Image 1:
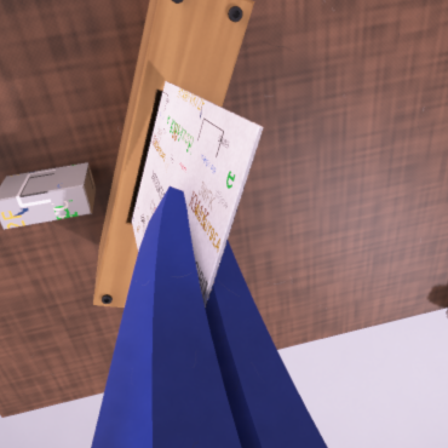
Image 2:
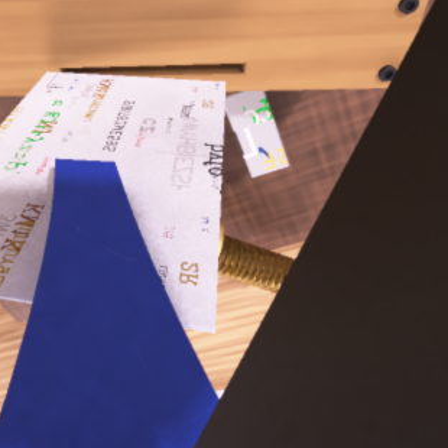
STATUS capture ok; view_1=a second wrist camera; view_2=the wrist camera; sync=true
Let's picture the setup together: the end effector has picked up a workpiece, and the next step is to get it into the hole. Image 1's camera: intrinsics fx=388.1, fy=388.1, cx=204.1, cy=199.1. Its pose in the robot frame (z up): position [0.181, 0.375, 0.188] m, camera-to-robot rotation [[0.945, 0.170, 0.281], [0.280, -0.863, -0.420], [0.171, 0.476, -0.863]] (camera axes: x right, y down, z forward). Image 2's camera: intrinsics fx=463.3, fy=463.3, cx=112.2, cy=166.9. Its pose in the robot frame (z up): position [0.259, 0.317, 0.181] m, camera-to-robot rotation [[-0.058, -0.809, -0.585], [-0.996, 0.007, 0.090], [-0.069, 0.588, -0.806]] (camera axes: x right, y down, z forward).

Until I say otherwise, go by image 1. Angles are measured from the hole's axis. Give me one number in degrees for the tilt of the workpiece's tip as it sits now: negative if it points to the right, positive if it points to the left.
+5°

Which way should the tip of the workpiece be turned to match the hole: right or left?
Right

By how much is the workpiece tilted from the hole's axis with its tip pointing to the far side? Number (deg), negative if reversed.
+7

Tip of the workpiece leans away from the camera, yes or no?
Yes

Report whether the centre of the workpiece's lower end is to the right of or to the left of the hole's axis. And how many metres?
right, 0.0019 m

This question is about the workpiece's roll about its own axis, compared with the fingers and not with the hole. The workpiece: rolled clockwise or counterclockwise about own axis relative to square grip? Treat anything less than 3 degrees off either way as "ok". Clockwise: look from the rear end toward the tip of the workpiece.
counterclockwise

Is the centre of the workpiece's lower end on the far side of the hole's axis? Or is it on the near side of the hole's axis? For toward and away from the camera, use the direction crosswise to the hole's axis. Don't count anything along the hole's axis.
near side

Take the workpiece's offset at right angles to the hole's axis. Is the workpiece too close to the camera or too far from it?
Too close
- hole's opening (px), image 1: (144, 162)
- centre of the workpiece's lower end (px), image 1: (148, 155)
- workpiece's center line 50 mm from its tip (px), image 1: (173, 204)
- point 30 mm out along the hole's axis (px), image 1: (148, 199)
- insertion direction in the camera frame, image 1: [-0.17, -0.48, 0.86]
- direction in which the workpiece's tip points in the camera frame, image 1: [-0.25, -0.35, 0.90]
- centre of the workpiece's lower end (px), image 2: (133, 77)
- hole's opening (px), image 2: (150, 71)
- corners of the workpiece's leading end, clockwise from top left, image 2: (51, 71), (220, 81), (220, 84), (52, 74)
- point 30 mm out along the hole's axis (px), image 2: (150, 120)
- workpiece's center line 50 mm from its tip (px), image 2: (90, 169)
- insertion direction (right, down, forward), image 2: [0.07, -0.59, 0.81]
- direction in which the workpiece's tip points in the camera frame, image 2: [0.21, -0.54, 0.81]
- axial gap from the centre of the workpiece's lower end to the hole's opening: 0.0049 m
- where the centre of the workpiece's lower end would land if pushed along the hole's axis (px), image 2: (133, 71)
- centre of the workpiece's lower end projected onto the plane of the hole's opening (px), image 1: (148, 150)
